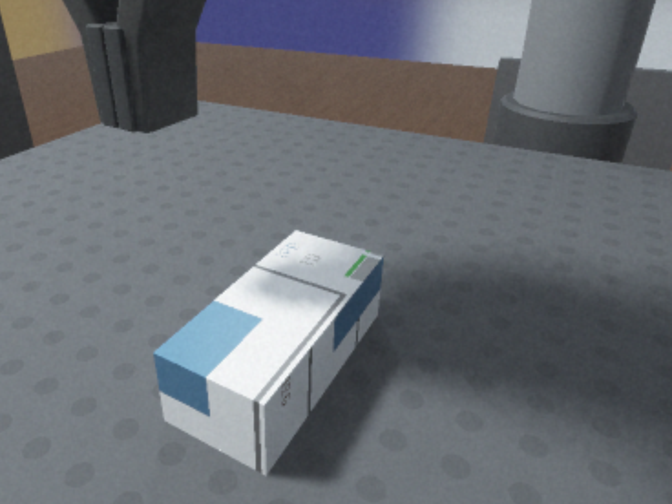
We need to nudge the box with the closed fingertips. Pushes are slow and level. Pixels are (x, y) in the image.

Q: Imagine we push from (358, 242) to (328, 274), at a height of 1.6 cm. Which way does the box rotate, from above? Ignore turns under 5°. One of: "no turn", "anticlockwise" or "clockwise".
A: no turn
